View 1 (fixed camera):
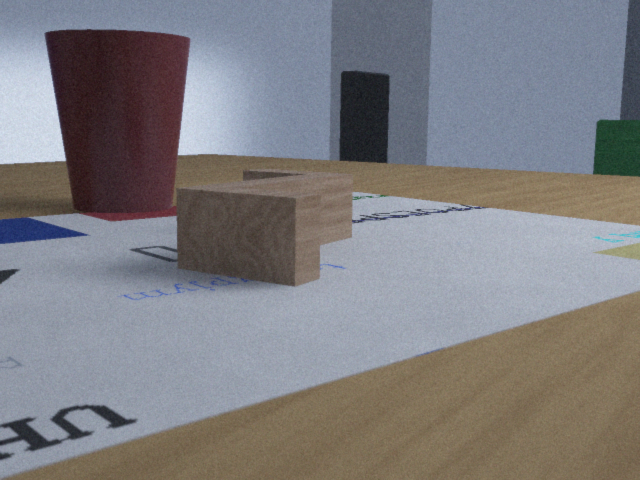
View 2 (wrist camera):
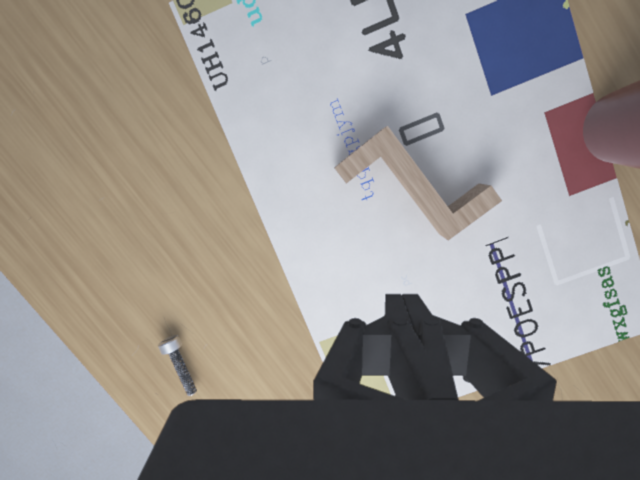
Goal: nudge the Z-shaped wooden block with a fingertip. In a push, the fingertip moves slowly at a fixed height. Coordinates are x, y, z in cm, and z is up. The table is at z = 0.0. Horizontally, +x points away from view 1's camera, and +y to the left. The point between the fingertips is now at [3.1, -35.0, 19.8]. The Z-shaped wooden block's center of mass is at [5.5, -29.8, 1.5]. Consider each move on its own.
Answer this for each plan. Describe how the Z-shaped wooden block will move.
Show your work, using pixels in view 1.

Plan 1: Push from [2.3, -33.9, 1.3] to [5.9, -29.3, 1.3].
Center of mass: [275, 215]
Path: [382, 234] to [264, 219]
The line of the push goes through the center of mass.
That leaves almost no lever to turn it.
Answer: It slides along with almost no turn.

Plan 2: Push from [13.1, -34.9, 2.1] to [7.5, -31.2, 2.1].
Center of mass: [275, 215]
Path: [385, 184] to [310, 194]
Looking along the push, its line passes 0.1 cm left of the center of mass.
That leaves almost no lever to turn it.
Answer: It slides along with almost no turn.

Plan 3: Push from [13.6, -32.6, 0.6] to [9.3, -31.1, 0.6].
Center of mass: [275, 215]
Path: [338, 212] to [308, 223]
The line of the push goes through the center of mass.
That leaves almost no lever to turn it.
Answer: It slides along with almost no turn.
